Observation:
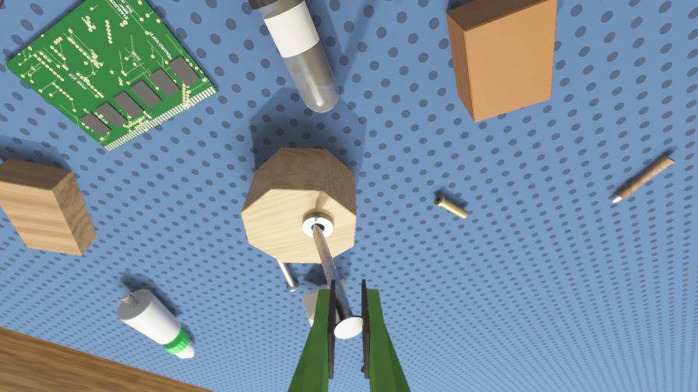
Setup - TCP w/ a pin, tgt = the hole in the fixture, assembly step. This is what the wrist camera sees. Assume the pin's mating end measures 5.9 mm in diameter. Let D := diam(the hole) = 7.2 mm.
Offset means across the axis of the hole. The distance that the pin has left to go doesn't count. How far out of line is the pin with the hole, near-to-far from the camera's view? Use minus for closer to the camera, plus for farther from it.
-3.7 mm

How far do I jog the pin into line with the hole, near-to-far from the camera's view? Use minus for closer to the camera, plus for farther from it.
+3.7 mm

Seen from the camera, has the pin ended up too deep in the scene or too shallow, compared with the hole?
Too shallow

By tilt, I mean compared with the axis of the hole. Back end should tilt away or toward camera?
away

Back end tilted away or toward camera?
toward

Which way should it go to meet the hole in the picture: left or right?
Right

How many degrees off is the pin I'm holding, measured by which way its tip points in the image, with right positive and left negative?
-15°

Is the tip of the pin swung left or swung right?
It's swung left.

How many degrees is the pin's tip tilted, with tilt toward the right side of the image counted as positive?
-15°
